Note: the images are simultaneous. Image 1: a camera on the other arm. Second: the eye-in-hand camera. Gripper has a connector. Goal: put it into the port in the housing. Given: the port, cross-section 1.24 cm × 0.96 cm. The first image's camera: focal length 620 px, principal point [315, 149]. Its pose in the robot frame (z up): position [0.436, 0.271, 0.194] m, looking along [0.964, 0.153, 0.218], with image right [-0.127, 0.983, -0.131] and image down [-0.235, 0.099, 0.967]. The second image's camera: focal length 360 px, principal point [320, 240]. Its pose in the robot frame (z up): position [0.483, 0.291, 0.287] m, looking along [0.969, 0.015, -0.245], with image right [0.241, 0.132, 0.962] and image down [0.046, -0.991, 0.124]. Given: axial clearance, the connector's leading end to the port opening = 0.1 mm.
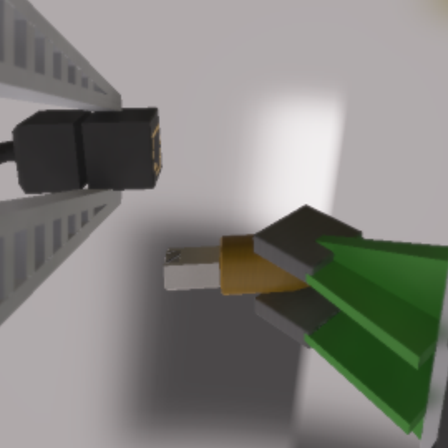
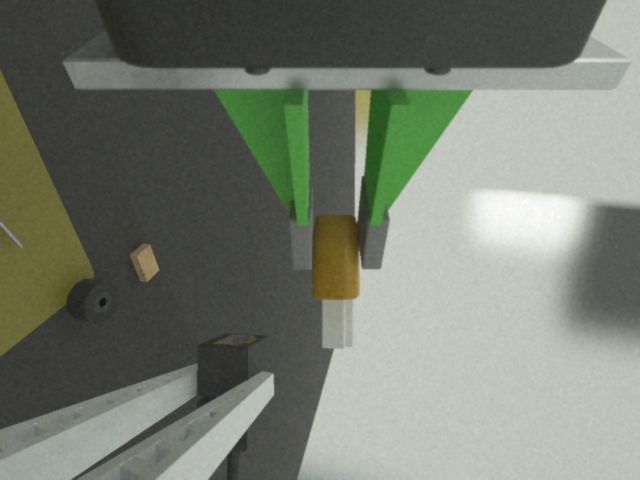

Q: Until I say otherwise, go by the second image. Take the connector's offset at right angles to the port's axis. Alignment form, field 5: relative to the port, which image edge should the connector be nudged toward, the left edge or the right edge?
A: Left edge
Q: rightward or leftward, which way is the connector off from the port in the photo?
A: rightward
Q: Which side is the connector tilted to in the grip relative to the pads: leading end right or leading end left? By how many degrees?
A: 0.0°
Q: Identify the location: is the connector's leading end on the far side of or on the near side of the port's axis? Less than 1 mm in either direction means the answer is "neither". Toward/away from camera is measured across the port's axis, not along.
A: Near side
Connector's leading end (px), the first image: [165, 268]
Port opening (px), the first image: [156, 146]
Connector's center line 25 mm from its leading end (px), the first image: [257, 263]
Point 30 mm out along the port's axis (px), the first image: [272, 142]
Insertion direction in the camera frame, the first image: [-0.99, 0.03, -0.12]
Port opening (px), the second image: [235, 339]
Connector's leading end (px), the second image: [336, 344]
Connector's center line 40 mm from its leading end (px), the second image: [336, 219]
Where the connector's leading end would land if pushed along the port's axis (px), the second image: [336, 344]
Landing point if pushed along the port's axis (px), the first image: [165, 268]
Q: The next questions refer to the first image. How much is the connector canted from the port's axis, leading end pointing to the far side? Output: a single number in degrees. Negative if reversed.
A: 0.0
